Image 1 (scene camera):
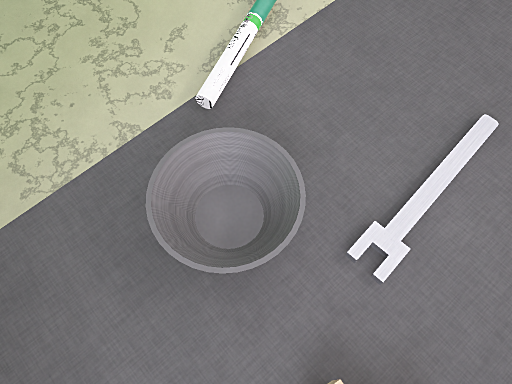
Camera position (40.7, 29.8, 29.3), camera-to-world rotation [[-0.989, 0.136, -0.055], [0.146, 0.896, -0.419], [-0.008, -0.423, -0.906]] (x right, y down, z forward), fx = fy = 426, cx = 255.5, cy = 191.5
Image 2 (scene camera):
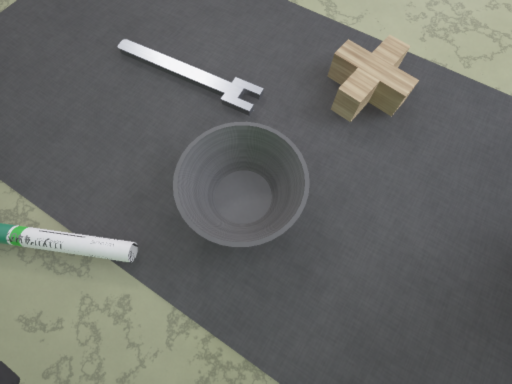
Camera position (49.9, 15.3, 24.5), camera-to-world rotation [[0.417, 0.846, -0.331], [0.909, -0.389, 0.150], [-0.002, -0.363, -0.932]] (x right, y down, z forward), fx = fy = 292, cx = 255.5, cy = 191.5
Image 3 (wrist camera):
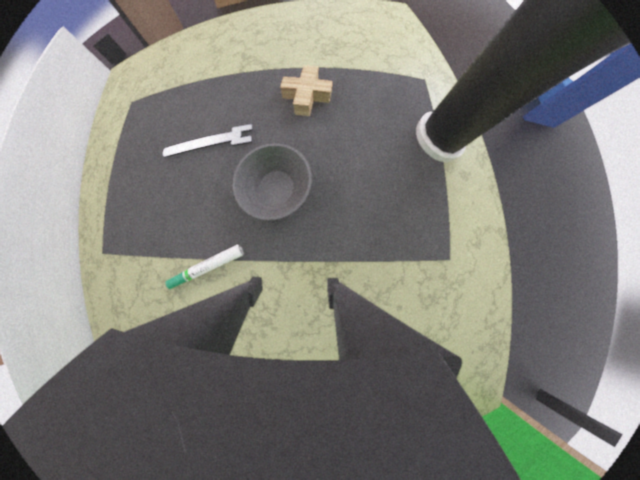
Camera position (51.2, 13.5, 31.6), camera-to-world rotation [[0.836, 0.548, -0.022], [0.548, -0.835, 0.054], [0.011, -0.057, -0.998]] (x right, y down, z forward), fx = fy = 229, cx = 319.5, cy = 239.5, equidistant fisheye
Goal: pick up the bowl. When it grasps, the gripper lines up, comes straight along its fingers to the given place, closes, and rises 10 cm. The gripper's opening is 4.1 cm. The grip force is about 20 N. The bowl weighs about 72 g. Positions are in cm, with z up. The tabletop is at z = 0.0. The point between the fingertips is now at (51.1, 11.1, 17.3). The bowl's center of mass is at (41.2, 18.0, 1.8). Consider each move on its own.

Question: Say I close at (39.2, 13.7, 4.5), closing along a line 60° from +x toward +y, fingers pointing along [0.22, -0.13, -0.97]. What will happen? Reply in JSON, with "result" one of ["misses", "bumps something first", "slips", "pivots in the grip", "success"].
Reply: {"result": "misses"}

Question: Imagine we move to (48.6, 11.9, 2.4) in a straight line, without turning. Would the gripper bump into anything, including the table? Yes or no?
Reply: No

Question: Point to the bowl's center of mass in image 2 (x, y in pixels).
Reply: (242, 190)
